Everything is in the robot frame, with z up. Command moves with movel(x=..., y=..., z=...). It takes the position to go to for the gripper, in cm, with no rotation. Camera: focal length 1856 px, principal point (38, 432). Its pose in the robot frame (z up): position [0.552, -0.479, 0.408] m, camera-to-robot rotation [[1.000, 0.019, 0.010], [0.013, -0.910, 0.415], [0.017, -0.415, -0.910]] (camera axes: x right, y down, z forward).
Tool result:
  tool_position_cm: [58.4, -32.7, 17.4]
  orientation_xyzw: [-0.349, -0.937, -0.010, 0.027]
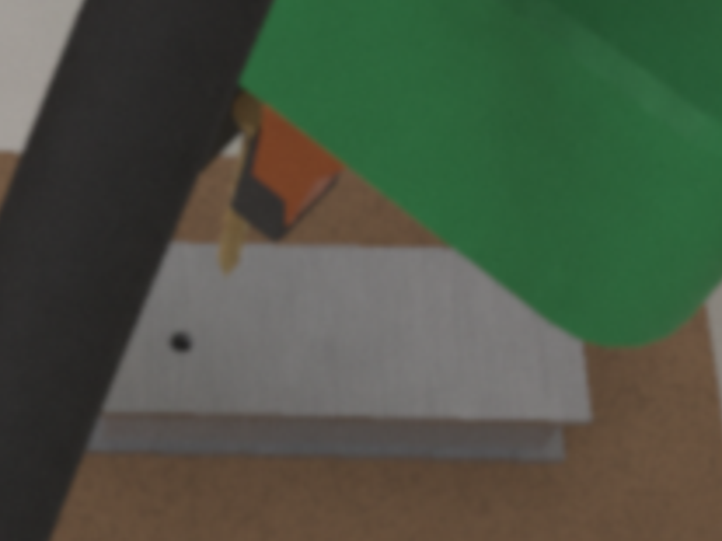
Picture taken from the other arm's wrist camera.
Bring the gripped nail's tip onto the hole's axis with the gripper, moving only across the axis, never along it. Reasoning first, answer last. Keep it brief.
Now at [58.4, -32.7, 17.4]
Move by [-0.5, 0.1, 0.0]
x: 58.4 - 0.5 = 57.9
y: -32.7 + 0.1 = -32.6
z: 17.4 + 0.0 = 17.4
Answer: movel(x=57.9, y=-32.6, z=17.4)
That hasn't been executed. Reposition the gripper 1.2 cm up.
movel(x=58.4, y=-32.7, z=18.6)
